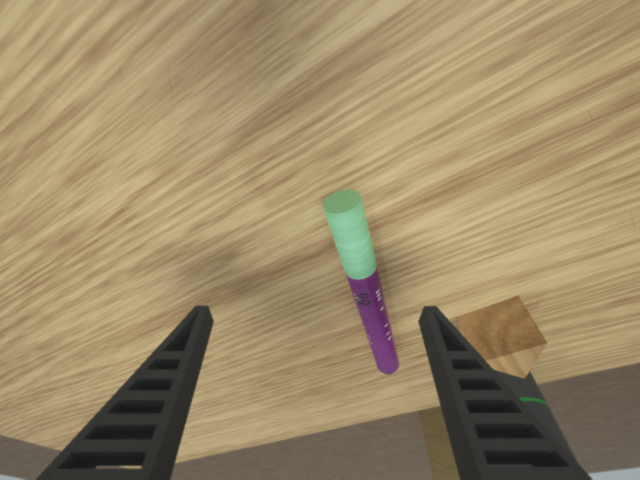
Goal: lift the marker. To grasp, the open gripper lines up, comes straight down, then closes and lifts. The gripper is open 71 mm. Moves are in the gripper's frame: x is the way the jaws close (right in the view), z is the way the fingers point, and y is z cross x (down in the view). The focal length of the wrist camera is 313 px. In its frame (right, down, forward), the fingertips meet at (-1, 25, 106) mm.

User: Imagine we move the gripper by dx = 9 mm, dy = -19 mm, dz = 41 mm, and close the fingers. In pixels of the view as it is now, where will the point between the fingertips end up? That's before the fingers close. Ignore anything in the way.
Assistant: (340, 198)

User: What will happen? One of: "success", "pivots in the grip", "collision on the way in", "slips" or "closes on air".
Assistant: slips
